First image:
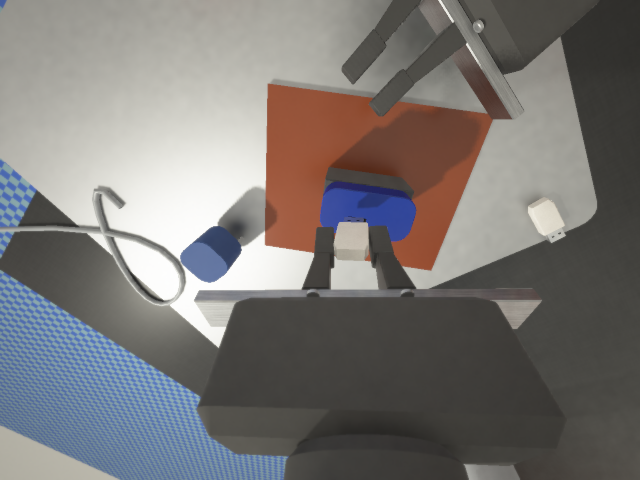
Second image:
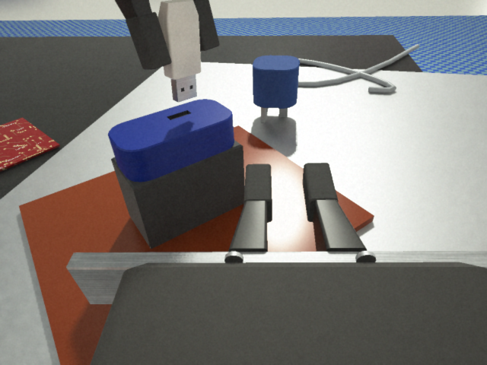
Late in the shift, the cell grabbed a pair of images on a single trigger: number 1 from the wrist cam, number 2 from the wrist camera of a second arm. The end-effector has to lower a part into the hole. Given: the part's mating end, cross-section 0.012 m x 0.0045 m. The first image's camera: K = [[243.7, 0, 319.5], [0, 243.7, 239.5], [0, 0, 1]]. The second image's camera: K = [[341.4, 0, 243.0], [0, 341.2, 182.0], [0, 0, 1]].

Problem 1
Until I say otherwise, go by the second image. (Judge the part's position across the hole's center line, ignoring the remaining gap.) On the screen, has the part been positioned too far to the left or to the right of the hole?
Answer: It has been positioned too far to the right.
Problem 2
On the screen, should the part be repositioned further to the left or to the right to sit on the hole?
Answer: It should be repositioned further to the left.
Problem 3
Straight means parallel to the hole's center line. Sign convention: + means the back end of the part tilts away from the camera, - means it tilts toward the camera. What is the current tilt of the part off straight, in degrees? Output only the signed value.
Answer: +1.6
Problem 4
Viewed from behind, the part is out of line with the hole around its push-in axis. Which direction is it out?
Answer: Counterclockwise
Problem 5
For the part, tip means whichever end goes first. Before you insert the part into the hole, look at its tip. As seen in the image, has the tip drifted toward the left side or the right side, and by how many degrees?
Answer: The left side, 3.8 degrees
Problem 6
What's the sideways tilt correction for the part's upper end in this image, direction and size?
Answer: Left, 3.8°
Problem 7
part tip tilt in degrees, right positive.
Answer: -3.8
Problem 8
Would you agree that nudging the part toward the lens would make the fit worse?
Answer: Yes
